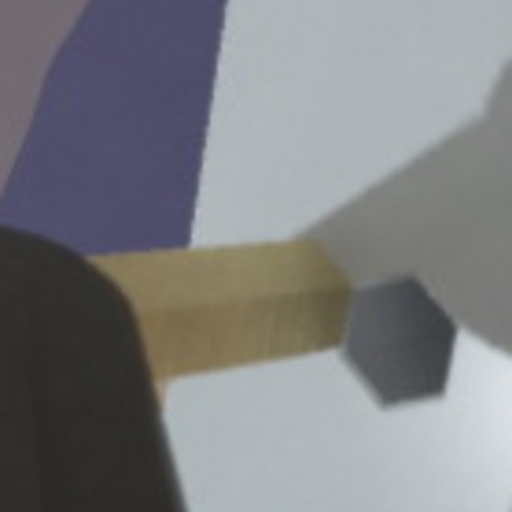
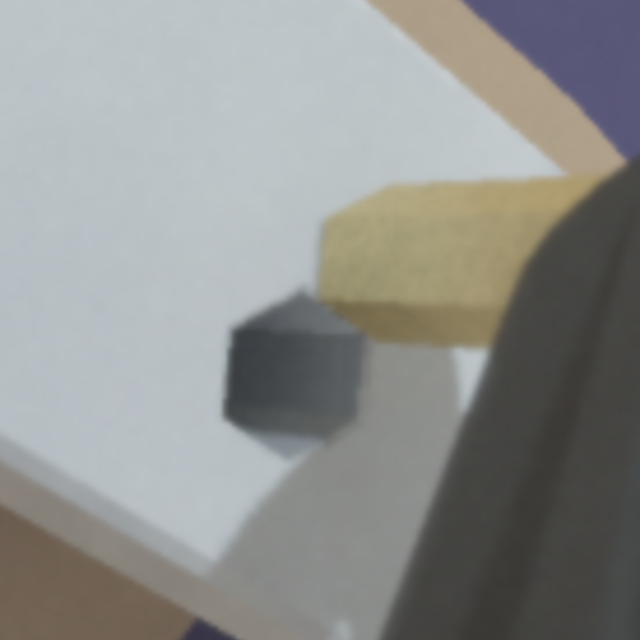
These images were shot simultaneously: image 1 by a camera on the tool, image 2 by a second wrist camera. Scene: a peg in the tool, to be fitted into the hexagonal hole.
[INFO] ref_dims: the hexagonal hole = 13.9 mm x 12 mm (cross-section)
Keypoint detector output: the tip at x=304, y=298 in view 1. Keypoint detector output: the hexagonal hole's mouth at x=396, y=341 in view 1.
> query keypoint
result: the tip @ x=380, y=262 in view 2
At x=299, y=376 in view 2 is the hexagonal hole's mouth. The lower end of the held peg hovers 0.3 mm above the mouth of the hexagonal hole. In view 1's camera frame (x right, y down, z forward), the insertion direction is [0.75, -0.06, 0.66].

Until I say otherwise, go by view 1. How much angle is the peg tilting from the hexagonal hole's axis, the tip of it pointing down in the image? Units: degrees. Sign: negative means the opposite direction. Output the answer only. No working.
1
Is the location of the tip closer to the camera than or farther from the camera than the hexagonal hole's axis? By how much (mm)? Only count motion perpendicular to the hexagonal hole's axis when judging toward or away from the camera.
9.9 mm farther
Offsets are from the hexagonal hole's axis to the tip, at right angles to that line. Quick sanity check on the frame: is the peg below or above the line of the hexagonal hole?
Above
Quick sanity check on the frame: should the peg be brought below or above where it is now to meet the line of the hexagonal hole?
Below
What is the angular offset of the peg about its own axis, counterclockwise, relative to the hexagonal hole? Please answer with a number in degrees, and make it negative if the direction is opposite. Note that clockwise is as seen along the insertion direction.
0
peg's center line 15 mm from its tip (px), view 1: x=210, y=311
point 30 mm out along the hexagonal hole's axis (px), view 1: x=194, y=385
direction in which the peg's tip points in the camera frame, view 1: [0.75, -0.04, 0.66]
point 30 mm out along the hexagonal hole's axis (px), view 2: x=510, y=394
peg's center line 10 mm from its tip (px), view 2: x=447, y=263
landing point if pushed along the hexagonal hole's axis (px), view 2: x=378, y=262
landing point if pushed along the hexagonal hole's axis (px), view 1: x=306, y=298
